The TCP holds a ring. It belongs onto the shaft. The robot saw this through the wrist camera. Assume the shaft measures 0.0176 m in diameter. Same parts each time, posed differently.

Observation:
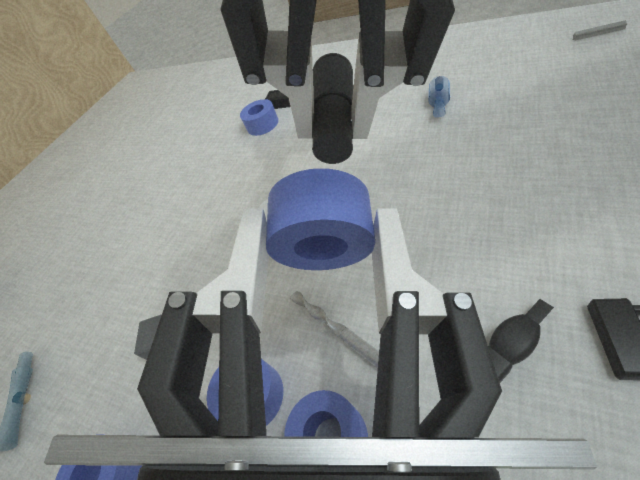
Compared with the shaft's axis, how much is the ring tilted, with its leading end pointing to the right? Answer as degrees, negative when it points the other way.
-3.5

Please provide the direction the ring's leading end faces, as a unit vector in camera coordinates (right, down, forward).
[-0.04, -0.87, 0.49]

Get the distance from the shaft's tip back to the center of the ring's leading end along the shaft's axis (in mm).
29.9

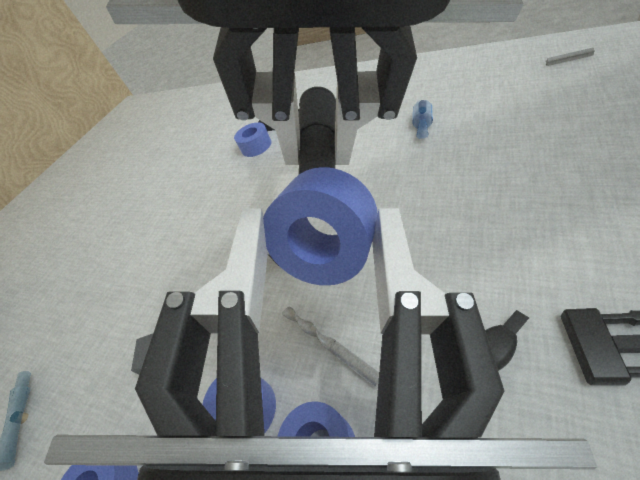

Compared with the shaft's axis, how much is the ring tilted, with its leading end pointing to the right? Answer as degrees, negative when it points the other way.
16.2

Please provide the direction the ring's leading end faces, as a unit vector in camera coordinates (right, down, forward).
[0.28, -0.51, 0.81]

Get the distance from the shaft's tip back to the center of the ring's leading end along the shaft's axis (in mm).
32.3

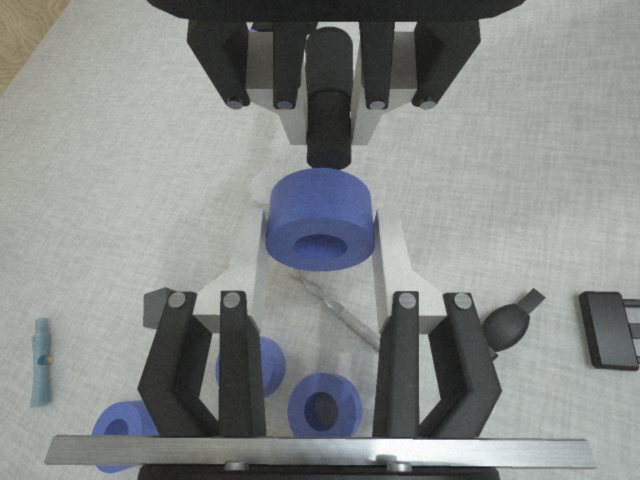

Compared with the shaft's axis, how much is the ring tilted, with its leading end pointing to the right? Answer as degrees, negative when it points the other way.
-0.2

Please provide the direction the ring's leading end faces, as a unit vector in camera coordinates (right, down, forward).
[0.01, -0.85, 0.52]

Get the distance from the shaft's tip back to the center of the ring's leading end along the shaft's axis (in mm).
16.6

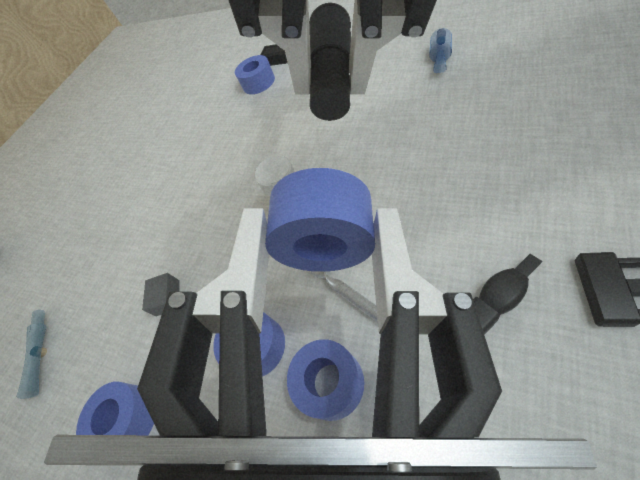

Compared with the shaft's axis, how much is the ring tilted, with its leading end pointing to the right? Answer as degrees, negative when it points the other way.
-0.4

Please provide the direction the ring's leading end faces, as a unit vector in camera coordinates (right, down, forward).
[0.01, -0.85, 0.52]

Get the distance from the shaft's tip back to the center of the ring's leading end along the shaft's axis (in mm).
46.3

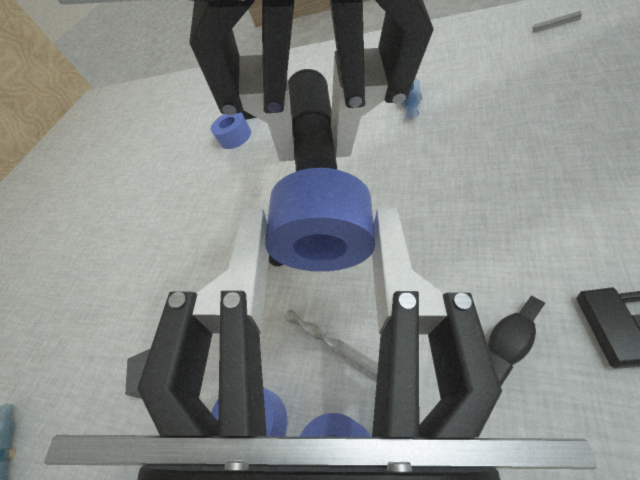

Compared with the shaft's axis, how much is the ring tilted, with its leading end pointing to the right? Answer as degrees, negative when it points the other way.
5.6

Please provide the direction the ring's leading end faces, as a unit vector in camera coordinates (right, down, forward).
[0.01, -0.85, 0.52]

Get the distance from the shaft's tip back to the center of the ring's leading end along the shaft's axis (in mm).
19.2

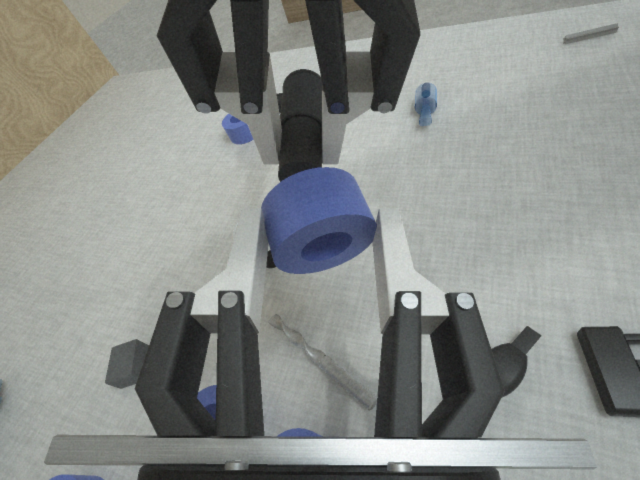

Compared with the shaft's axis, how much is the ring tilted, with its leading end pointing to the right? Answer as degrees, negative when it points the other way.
-18.0

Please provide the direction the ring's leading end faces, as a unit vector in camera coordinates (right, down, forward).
[-0.30, -0.82, 0.48]

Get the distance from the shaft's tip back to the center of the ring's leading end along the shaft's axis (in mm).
12.9

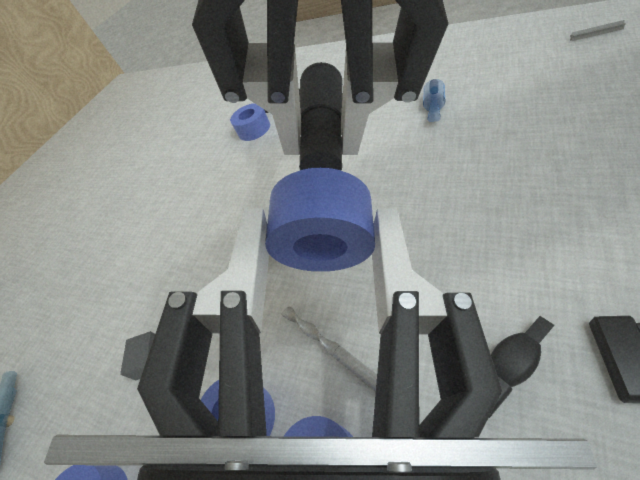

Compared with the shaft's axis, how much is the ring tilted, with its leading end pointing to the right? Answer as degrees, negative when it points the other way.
0.0

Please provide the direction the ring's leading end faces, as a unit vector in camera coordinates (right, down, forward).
[0.01, -0.85, 0.52]

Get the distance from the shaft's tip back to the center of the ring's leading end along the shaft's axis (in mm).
17.6

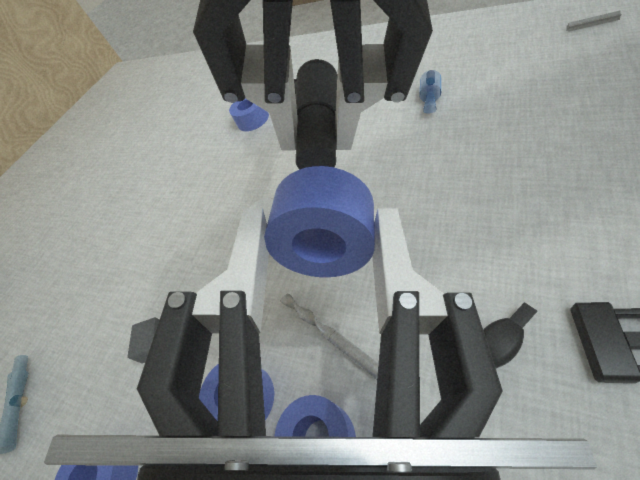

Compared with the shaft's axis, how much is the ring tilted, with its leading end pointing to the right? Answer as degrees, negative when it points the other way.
4.8

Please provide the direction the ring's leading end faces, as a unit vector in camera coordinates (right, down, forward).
[0.09, -0.76, 0.65]

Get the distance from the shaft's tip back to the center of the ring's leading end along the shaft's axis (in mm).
24.9
